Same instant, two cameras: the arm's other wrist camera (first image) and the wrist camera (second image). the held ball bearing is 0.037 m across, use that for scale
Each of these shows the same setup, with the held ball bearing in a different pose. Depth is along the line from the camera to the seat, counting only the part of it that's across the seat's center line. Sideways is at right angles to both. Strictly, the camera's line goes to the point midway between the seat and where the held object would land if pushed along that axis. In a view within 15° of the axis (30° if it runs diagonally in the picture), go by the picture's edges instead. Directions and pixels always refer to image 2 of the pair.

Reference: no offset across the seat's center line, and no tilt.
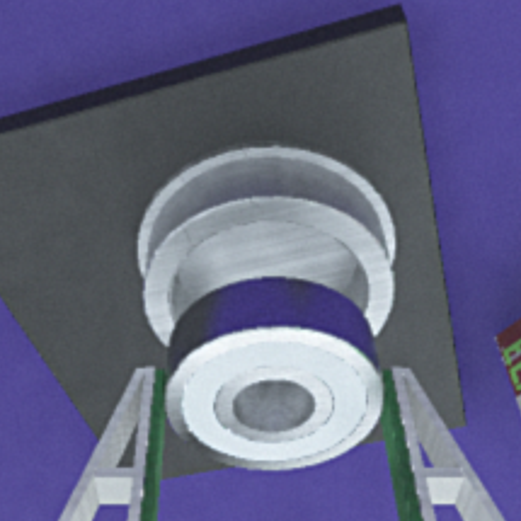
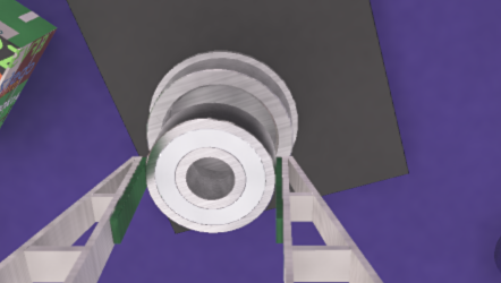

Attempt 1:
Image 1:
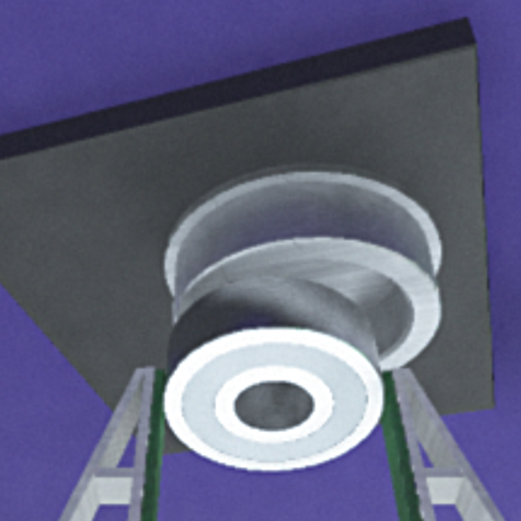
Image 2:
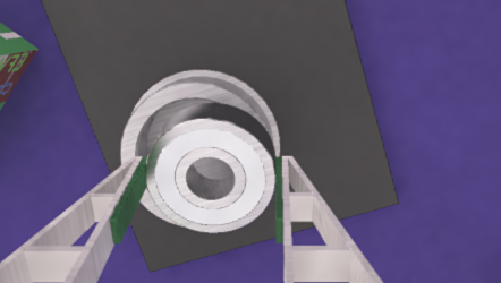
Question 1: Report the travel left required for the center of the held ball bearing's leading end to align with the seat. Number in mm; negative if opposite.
+5
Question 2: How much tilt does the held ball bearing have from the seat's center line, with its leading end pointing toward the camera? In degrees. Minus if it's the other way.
+9
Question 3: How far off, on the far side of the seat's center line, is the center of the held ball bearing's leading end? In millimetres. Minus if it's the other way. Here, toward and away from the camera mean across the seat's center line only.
-4
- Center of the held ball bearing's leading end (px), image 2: (215, 159)

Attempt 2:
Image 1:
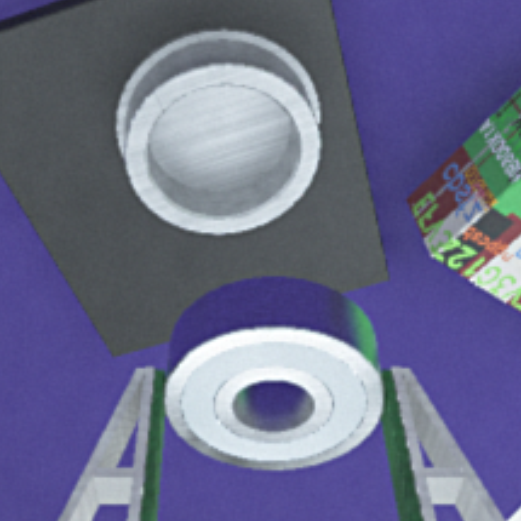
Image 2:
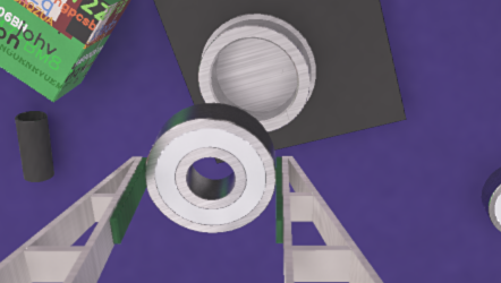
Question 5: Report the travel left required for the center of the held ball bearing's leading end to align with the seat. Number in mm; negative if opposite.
-2
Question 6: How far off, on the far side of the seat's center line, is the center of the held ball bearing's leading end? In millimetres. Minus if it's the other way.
+3
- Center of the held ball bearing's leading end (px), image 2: (214, 159)
